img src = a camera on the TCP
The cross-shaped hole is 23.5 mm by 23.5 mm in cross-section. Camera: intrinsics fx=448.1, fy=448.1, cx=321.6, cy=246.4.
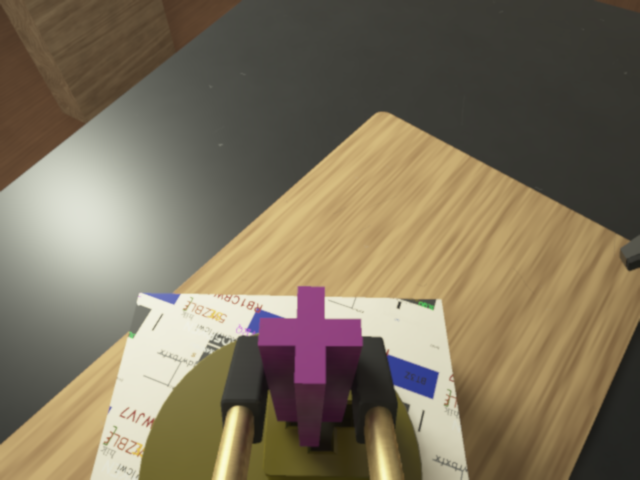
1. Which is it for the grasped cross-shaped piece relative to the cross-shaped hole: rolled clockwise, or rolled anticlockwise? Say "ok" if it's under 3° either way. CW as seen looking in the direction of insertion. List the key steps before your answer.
Across its tip, its midline runs from (277, 412) to (341, 412)
Matched to the cross-shaped hole, that would run from (277, 411) to (341, 412)
So it's rolled about 1° anticlockwise
Final answer: ok

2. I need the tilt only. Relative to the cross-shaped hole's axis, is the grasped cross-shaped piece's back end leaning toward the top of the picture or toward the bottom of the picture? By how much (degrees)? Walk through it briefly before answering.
Tip at (309, 412)
50 mm back along its center line: (310, 363)
If it were straight, that would be at (310, 363)
The difference has a component of 0.0 px toward the bottom of the picture
At about 3.91 px/mm, that's 0.0 / 3.91 = 0.0 mm
Its back end leans asin(0.0 / 50) = 0° that way
Final answer: 0°

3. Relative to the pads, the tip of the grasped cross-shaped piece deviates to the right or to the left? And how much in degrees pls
0°

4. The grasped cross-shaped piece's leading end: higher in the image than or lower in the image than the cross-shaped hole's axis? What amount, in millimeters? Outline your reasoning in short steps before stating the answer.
Tip at (309, 412), cross-shaped hole at (322, 414)
Gap along the axis ≈ 2.2 mm
Pushed straight in, it lands at (309, 413)
Its miss has a component of 0.5 px toward the top of the picture
Scale that way ≈ 2.99 px/mm
Offset = 0.5 / 2.99 = 0.2 mm
Final answer: Higher, 0.2 mm
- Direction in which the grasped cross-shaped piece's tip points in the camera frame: [-0.03, 0.55, 0.83]
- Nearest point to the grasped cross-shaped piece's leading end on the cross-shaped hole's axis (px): (322, 412)
